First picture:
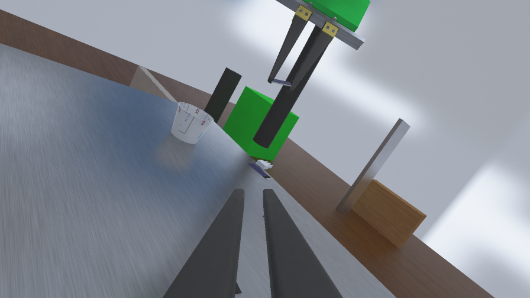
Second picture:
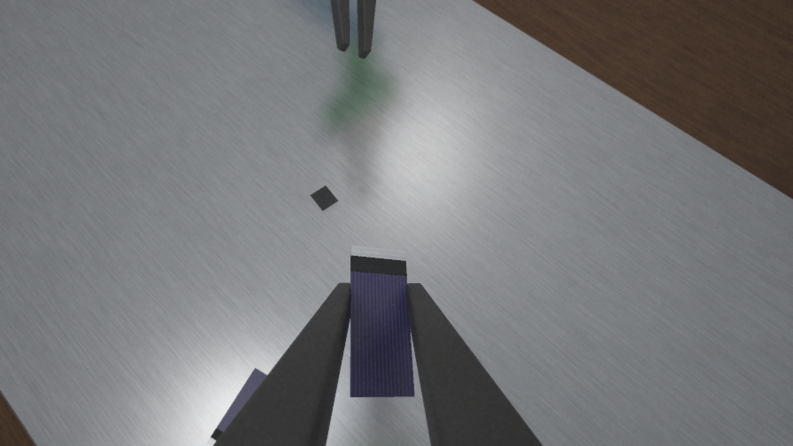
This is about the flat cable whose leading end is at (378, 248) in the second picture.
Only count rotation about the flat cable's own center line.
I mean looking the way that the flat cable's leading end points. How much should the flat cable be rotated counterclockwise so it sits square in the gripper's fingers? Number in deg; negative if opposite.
18
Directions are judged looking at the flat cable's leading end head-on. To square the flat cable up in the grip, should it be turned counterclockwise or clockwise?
clockwise
